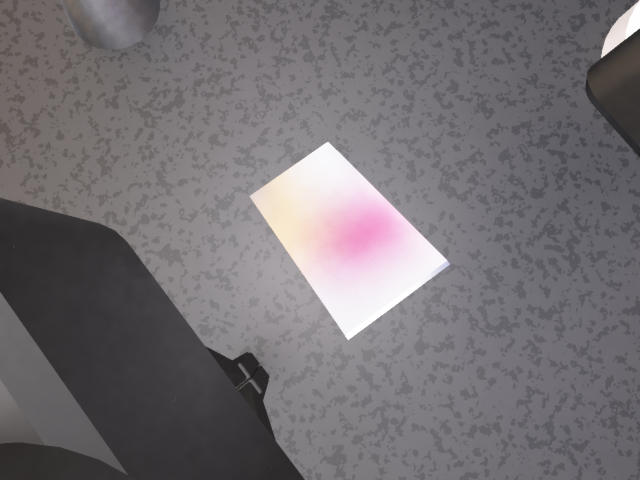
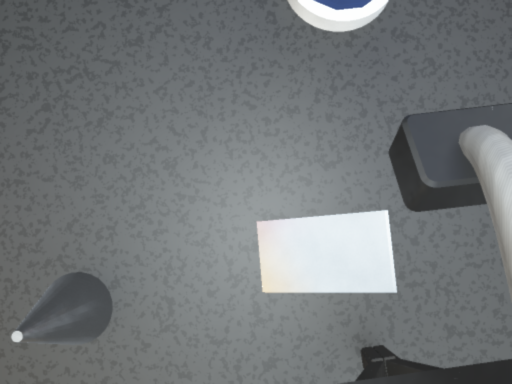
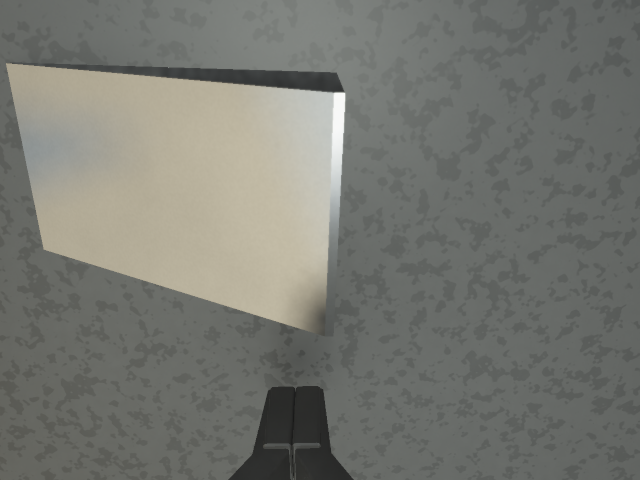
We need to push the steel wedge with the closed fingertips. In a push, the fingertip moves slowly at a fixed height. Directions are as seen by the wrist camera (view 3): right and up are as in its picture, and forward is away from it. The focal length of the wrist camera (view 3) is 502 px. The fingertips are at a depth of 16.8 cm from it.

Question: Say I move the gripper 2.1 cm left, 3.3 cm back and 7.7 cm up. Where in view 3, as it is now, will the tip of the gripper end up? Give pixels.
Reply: (211, 159)

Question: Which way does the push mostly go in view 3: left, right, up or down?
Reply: up

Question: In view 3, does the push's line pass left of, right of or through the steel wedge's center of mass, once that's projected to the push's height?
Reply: Through it

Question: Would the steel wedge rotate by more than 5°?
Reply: No.
